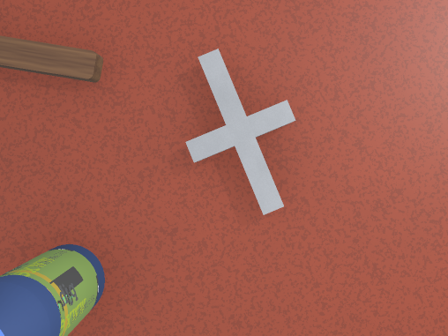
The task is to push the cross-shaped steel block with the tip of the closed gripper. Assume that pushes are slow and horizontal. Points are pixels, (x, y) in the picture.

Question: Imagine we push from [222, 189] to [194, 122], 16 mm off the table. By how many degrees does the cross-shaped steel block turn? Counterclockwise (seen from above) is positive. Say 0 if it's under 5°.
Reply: -32
